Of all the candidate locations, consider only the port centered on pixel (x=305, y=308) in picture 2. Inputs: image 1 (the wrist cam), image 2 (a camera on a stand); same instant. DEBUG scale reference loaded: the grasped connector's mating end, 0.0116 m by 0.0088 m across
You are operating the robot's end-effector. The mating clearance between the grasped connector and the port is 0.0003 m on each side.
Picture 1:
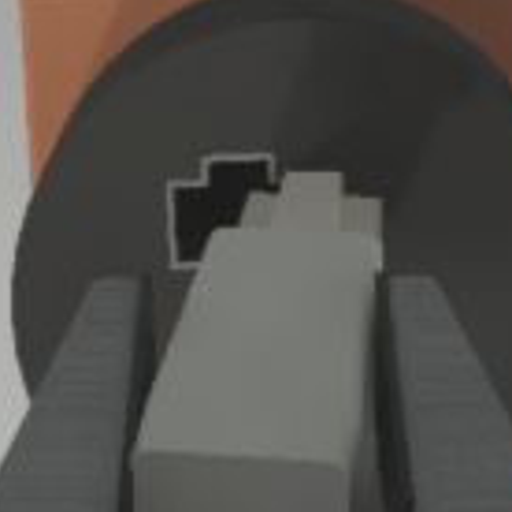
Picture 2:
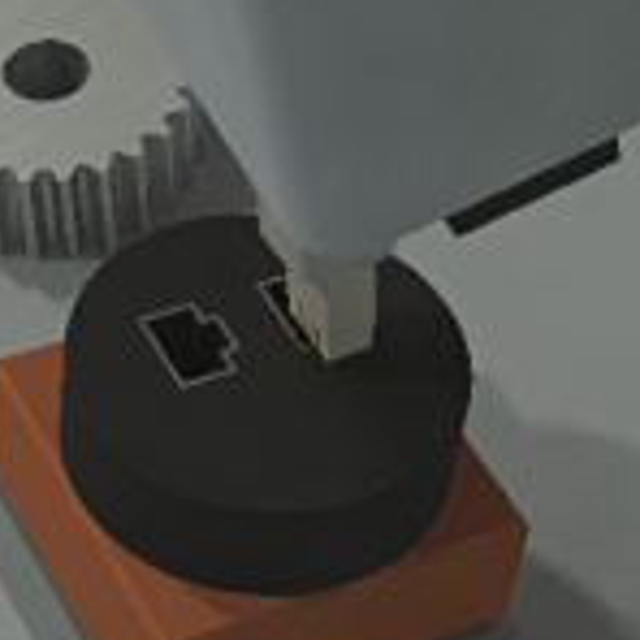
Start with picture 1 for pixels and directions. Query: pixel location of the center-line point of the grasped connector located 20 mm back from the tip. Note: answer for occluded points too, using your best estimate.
(289, 341)
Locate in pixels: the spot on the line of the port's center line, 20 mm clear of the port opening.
(237, 309)
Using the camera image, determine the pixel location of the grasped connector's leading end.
(315, 228)
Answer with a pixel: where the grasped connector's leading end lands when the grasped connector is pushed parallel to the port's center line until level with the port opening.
(314, 219)
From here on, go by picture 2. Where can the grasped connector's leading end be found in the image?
(330, 329)
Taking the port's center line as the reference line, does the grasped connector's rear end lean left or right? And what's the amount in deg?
9 degrees left
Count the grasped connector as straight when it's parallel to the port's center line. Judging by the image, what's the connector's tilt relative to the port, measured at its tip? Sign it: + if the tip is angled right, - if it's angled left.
9°
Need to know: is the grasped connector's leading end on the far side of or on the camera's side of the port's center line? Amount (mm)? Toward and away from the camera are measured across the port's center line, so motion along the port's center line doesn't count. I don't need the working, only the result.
5.5 mm to the camera's side
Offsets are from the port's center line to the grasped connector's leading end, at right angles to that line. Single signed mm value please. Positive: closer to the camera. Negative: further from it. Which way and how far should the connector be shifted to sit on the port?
-5.5
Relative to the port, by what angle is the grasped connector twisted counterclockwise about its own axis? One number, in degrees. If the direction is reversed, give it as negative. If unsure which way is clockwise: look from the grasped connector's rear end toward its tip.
-2
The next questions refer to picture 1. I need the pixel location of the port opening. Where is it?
(240, 222)
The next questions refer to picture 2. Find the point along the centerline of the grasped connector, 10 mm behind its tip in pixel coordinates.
(328, 272)
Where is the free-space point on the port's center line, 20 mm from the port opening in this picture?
(322, 201)
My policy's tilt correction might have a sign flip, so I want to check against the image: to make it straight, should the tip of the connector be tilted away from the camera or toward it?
The tip should be tilted away from the camera.
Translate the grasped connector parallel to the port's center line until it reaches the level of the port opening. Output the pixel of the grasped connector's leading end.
(328, 342)
